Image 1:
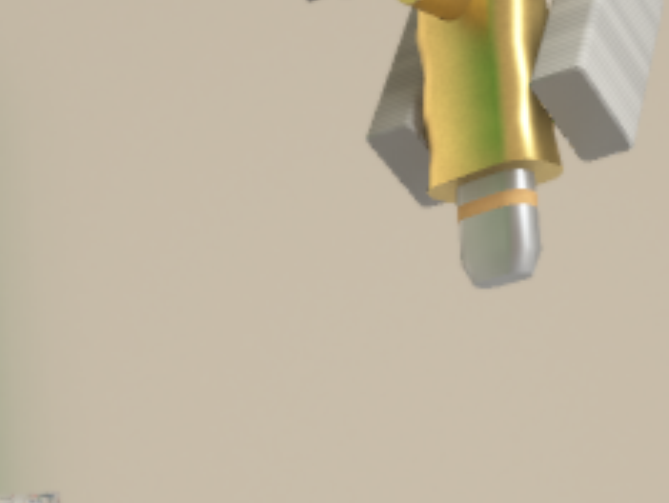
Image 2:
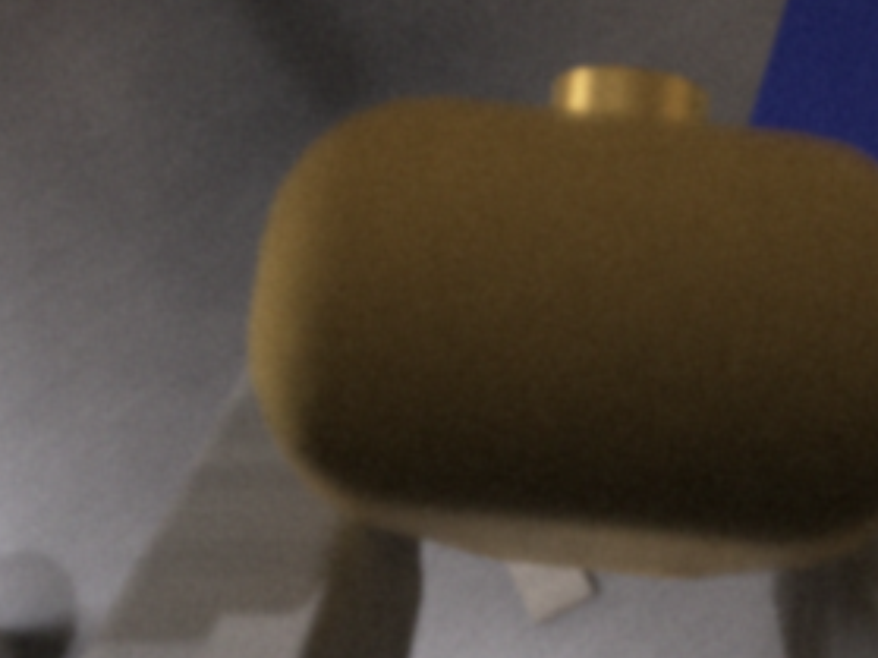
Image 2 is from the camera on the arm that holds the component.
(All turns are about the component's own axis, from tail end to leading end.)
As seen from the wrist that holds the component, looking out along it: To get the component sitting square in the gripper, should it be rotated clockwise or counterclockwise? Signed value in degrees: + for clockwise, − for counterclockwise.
-5.9
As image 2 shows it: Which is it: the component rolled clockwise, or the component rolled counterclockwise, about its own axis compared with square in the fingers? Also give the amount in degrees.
5.9° clockwise
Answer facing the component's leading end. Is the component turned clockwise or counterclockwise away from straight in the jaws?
counterclockwise
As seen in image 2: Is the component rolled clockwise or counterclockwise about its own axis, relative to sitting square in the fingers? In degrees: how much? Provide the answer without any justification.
5.9° clockwise
